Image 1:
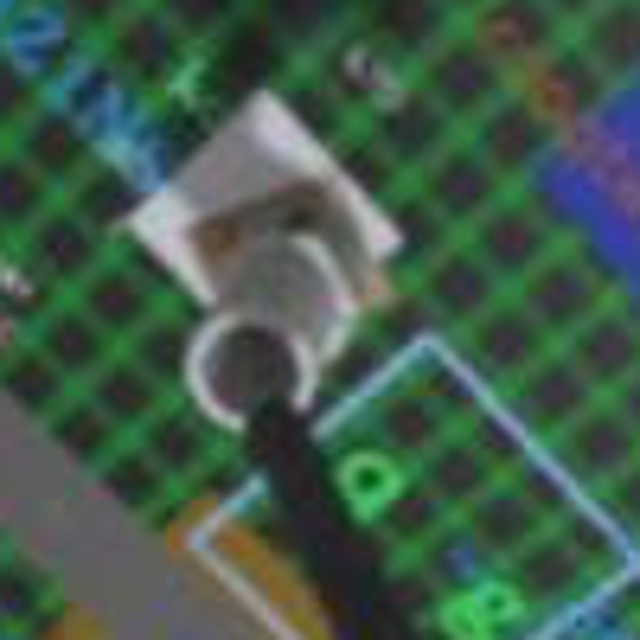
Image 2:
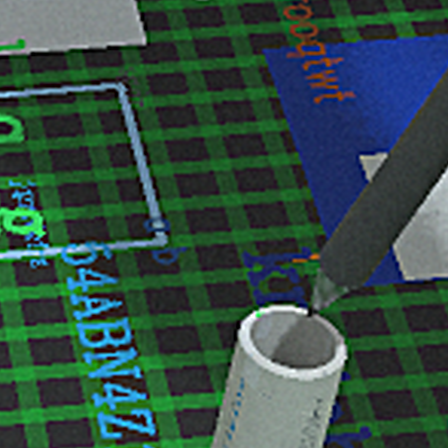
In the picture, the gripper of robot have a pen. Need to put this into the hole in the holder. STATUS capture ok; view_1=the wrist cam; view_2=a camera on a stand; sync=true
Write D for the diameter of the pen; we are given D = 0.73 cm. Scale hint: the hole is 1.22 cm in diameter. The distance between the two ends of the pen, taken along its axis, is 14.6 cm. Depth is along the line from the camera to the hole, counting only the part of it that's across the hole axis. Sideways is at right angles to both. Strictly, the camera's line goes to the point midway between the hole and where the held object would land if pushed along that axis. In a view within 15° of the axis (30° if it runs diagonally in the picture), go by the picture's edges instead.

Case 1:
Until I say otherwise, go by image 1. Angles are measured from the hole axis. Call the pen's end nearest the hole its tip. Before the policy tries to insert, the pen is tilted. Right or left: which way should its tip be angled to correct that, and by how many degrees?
Right, 16 degrees
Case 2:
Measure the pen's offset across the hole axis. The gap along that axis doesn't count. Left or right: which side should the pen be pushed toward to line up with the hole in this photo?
left
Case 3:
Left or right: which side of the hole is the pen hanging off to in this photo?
right
